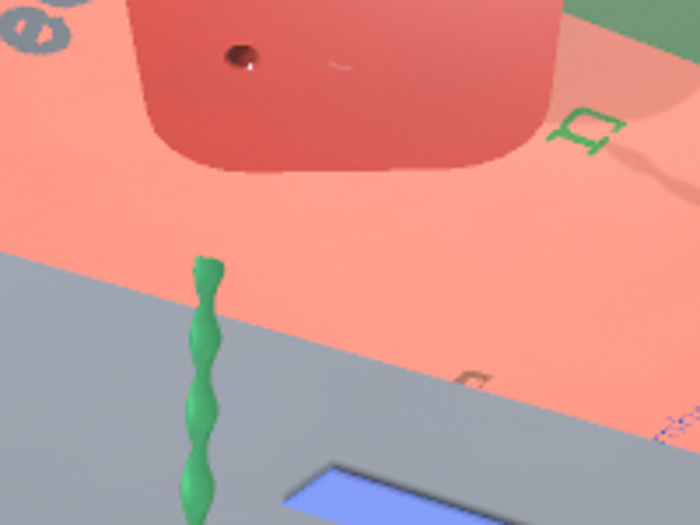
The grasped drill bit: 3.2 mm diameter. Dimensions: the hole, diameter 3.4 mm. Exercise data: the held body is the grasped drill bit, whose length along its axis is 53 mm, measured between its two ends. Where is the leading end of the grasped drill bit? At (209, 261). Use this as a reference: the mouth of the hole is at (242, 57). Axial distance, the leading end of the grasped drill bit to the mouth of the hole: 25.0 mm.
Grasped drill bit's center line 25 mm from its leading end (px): (197, 491)
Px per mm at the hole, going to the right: 9.3
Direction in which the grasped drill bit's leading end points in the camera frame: [0.04, -0.81, 0.59]
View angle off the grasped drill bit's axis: 56 degrees
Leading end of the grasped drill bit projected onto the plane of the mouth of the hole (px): (221, 74)
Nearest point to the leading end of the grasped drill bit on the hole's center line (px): (232, 245)
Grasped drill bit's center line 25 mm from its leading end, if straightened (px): (195, 488)
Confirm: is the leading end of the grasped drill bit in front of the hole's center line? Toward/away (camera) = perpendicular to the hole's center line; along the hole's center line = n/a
No
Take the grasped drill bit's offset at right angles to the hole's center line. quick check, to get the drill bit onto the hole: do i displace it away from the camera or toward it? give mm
toward the camera, 3.0 mm
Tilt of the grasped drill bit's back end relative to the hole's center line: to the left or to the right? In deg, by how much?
Right, 1 degree
